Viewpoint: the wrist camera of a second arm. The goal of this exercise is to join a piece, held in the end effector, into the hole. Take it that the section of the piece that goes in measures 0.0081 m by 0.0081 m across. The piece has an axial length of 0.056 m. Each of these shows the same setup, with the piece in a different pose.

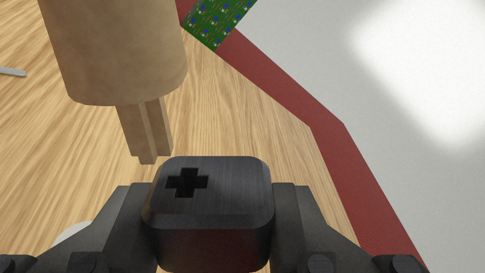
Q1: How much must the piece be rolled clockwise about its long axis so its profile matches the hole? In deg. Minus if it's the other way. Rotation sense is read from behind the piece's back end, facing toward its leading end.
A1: 0
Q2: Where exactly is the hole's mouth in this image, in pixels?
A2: (186, 181)
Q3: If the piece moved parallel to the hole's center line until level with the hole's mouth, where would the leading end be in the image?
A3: (160, 182)

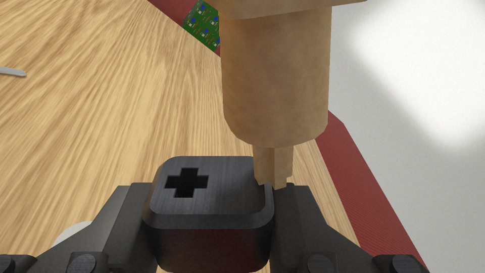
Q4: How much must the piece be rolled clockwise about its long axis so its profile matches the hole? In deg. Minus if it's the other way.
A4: 18
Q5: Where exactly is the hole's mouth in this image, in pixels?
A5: (186, 181)
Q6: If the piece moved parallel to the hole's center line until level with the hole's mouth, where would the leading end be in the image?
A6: (273, 178)

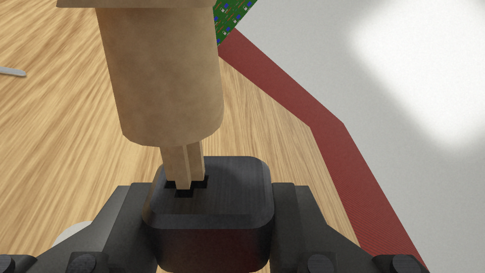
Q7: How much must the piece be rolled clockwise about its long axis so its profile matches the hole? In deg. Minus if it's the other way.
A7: 0
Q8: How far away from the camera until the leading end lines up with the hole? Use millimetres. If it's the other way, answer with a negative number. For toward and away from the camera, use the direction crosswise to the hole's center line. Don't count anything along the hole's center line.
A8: -0.3
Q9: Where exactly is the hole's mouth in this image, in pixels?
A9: (186, 181)
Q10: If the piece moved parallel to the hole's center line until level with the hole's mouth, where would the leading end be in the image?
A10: (187, 180)

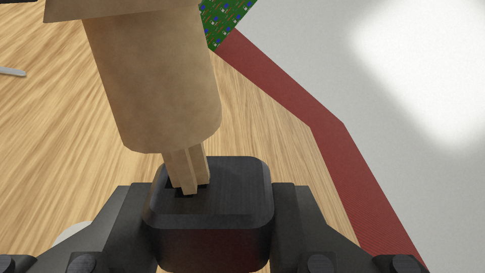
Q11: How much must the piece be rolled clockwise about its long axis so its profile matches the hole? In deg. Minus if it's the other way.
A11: 4
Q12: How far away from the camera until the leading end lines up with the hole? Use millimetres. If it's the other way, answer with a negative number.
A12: 0.9
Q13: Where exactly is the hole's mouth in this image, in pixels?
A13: (186, 181)
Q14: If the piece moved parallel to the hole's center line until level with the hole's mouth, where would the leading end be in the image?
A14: (192, 183)

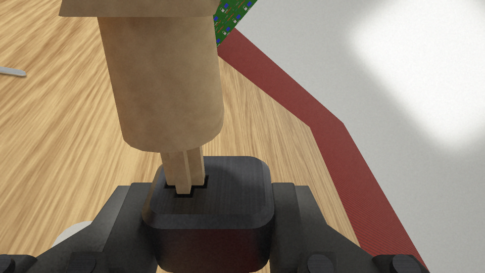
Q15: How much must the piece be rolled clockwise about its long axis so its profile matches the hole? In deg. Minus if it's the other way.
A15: 0
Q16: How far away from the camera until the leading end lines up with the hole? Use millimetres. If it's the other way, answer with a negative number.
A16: 0.0
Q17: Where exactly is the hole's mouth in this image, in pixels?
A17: (186, 181)
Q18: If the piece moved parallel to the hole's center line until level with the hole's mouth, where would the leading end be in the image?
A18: (186, 181)

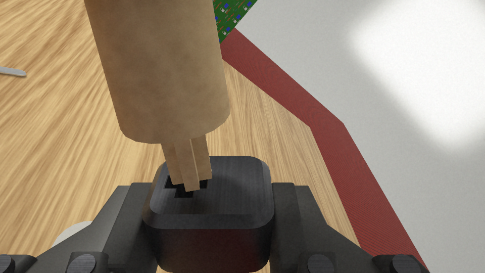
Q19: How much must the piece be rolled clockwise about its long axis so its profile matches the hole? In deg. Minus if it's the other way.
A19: 10
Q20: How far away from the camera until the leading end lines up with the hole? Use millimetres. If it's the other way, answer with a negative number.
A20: 3.4
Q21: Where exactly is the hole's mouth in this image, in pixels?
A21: (186, 181)
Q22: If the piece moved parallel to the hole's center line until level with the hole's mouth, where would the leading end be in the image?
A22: (194, 191)

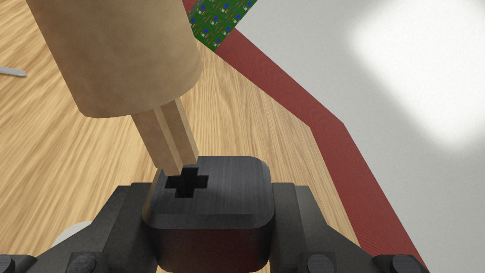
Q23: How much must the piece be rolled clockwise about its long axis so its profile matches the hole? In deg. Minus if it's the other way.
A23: -1
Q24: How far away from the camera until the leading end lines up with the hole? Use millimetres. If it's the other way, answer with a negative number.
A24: 4.2
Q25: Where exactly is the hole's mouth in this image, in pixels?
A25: (186, 181)
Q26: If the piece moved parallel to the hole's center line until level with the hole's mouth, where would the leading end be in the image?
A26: (184, 195)

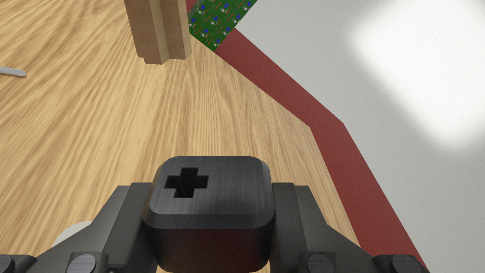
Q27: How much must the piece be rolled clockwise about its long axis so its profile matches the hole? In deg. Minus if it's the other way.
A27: -12
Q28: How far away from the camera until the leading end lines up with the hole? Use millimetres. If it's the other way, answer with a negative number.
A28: 1.5
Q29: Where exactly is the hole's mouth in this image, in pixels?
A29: (186, 181)
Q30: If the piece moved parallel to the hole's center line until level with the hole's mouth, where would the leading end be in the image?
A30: (186, 186)
